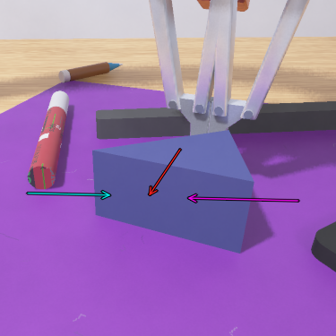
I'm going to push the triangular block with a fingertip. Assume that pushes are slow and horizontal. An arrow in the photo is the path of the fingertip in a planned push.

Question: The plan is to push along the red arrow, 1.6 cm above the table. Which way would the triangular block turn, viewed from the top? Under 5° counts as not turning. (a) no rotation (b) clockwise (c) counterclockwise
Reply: c

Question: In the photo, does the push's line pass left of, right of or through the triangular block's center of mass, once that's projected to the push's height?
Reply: Left of it

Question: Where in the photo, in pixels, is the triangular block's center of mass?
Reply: (186, 186)
